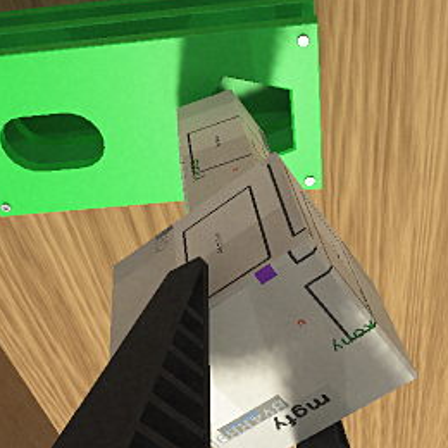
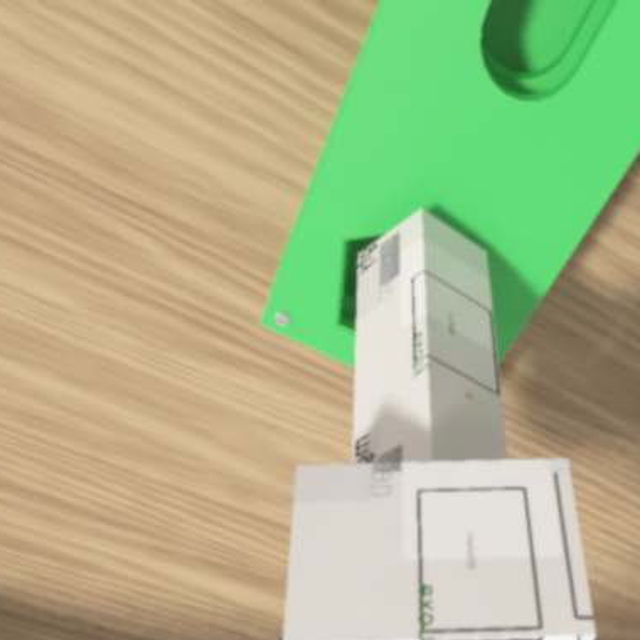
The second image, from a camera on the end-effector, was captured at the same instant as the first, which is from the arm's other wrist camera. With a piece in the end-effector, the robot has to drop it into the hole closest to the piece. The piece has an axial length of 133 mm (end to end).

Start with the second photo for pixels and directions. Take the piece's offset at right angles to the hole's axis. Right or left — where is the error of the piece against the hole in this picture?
Right
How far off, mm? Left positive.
-6 mm
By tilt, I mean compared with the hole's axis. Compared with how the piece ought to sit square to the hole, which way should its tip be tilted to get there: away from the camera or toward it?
Away from the camera
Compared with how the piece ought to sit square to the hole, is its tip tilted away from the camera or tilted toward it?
Toward it
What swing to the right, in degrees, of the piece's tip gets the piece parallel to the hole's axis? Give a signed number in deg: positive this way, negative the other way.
3
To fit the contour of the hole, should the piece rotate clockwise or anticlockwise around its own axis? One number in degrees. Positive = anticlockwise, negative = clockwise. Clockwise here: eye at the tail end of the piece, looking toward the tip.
-28
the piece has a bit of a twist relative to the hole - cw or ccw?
ccw
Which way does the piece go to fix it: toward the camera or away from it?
Away from the camera, 11 mm.
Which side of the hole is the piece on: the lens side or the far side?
the lens side
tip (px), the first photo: (216, 134)
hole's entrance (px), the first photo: (247, 125)
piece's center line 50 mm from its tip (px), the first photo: (231, 197)
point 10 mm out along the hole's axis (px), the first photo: (247, 139)
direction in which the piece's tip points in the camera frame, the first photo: [-0.15, -0.63, 0.76]
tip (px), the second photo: (422, 271)
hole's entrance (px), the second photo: (401, 296)
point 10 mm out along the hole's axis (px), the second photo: (400, 312)
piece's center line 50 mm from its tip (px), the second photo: (427, 399)
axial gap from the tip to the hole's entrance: 6 mm
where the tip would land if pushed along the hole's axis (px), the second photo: (423, 261)
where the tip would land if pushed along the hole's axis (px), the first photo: (217, 125)
